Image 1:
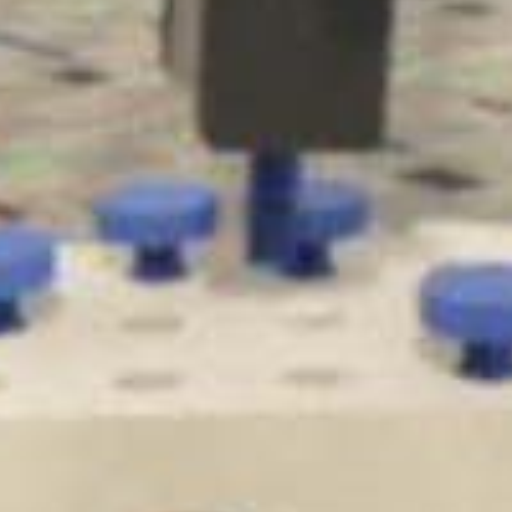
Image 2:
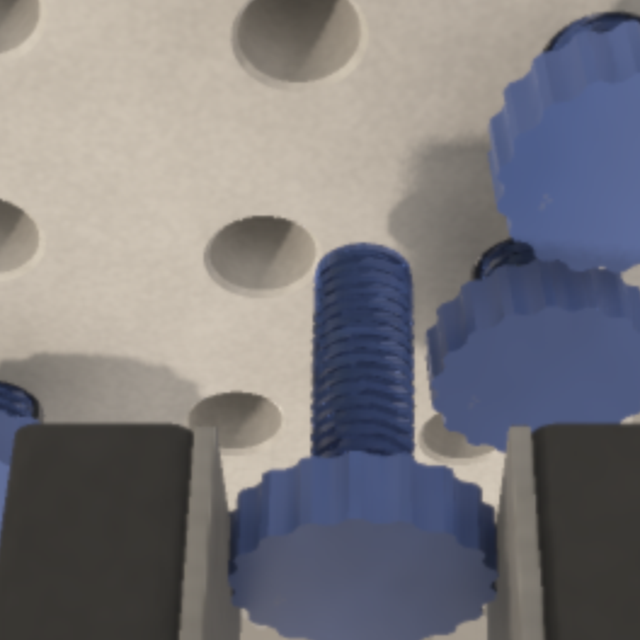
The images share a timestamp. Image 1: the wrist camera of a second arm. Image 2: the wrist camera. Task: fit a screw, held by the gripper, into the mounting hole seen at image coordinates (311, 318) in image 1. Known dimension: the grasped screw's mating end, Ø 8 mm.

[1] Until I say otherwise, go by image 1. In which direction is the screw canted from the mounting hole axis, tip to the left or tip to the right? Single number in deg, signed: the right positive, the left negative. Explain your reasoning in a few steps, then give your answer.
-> Tip at [269, 261]
10 mm back along its center line: [273, 196]
If it were straight, that would be at [268, 194]
The difference has a component of 5.2 px to the right
At about 6.92 px/mm, that's 5.2 / 6.92 = 0.8 mm
Its rear end leans asin(0.8 / 10) = 5° that way, so its tip points to the left
So: -5
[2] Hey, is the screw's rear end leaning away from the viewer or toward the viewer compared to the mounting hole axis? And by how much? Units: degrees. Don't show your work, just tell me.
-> 4 degrees toward
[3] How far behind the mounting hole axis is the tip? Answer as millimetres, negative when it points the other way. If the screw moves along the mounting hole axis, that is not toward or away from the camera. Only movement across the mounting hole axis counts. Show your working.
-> Image 1: tip at [269, 261], mounting hole at [311, 318]
Image 2: tip at [363, 272], mounting hole at [263, 258]
Let g be the gap along the axis, d the offset away from image 1's camera, and s the offset to the right in image 1
s ≈ -6.0 mm
In image 1 it looks 8.5 mm out along the axis: 0.95 g + 0.32 d = 8.5
In image 2 it looks 7.9 mm across the axis (right is positive): 0.99 d - 0.17 s = 7.9
Solving: g = 6.6 mm, d = 6.9 mm
So: 6.9
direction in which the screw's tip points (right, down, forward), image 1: [-0.05, 0.89, 0.45]
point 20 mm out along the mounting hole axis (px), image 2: [272, 447]
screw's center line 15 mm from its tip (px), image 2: [362, 428]
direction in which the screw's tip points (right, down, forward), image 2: [0.00, -0.85, 0.53]
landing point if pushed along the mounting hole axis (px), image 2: [357, 213]
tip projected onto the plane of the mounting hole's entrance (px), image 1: [270, 303]
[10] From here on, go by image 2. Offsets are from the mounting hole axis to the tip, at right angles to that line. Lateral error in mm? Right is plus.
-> 8.1 mm
